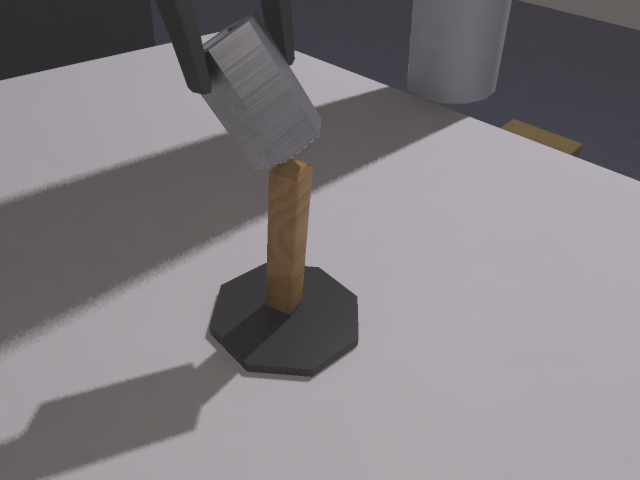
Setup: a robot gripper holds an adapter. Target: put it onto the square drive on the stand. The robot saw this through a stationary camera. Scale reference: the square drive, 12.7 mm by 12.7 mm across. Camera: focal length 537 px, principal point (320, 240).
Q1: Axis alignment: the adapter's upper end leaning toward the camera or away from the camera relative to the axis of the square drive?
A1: Away
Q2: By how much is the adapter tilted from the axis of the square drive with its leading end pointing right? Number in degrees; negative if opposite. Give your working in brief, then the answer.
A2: Leading end at (288, 144)
30 mm back along its center line: (241, 73)
If it were straight, that would be at (292, 63)
The difference has a component of 51.4 px left
At about 2.99 px/mm, that's 51.4 / 2.99 = 17.2 mm
Its upper end leans asin(17.2 / 30) = 35° that way, so its leading end points right
Final answer: 35
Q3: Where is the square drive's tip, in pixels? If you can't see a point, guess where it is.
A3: (291, 165)
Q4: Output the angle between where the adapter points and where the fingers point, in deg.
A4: 23°
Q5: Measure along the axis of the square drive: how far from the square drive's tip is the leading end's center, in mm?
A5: 8.2 mm
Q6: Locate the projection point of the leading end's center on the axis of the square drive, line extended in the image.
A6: (292, 145)
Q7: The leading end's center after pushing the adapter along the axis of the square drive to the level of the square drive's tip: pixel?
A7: (287, 164)
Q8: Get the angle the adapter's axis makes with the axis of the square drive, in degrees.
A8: 35°
